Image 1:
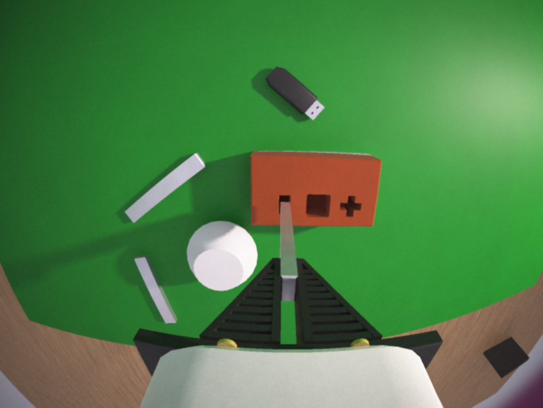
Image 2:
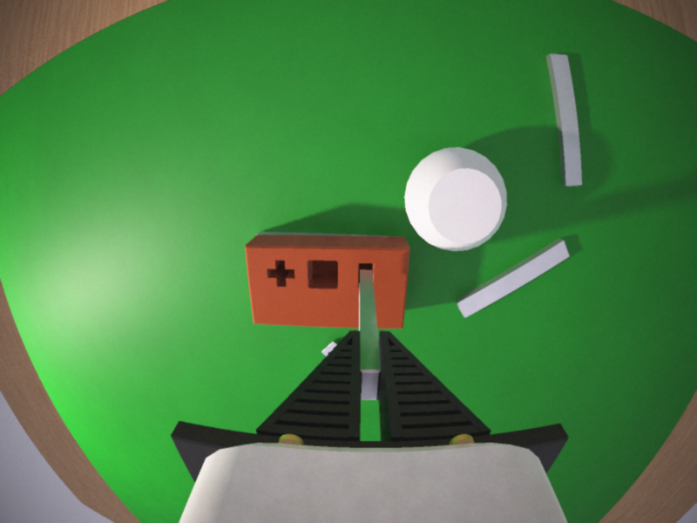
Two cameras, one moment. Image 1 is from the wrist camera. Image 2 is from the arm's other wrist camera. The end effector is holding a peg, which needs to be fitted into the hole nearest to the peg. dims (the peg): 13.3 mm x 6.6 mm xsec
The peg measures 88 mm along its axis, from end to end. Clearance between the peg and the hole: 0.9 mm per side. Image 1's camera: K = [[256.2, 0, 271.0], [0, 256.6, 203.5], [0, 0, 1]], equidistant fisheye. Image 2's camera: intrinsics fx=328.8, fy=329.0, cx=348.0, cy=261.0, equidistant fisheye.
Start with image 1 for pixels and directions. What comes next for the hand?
Shift the peg 1 mm toward the viewer. Then slide it straight in.
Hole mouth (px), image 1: (284, 205)
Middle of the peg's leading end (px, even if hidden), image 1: (285, 210)
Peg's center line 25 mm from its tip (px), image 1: (285, 225)
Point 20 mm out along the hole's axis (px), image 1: (284, 215)
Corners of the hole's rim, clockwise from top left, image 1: (278, 195), (290, 195), (289, 215), (278, 214)
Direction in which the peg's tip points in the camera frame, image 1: [0.03, -0.33, 0.94]
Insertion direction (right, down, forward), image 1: [0.03, -0.33, 0.94]
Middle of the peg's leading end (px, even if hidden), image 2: (365, 280)
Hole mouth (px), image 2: (365, 275)
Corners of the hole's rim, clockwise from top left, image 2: (358, 263), (373, 263), (372, 287), (358, 287)
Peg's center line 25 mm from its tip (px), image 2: (366, 300)
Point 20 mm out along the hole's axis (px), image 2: (366, 289)
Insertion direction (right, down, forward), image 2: [0.03, -0.33, 0.94]
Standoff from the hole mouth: 9 mm
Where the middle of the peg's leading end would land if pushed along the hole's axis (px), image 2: (365, 274)
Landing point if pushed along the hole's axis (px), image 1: (284, 206)
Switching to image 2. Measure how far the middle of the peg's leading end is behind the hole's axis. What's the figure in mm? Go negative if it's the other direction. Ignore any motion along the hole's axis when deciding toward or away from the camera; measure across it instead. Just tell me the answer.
-1
